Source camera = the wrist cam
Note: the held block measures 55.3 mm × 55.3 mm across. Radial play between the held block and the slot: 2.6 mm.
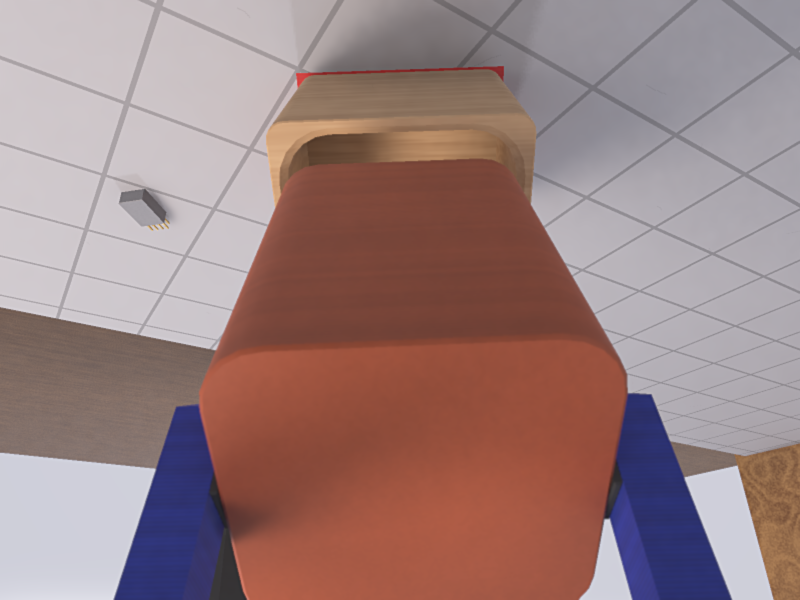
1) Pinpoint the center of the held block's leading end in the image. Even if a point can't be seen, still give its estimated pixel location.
[402, 270]
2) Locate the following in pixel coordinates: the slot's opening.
[404, 243]
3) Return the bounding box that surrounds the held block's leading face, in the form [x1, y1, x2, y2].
[278, 158, 519, 365]
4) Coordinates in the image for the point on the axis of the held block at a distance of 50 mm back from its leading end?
[410, 398]
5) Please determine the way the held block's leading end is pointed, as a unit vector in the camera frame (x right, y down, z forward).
[-0.02, -0.49, 0.87]
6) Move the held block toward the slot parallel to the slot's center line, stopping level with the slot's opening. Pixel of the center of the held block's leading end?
[402, 236]
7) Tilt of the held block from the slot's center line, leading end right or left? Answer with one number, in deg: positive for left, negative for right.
1.3
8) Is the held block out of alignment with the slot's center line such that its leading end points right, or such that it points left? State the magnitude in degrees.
left, 1.3°
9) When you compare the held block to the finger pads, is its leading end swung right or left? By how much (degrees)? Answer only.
left, 1.3°
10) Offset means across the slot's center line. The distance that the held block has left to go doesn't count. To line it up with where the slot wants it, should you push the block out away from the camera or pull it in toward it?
Push out
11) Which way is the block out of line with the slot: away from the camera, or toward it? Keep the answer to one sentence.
It is out of line toward the camera.
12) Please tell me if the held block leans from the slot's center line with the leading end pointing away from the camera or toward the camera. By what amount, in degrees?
away, 0.2°
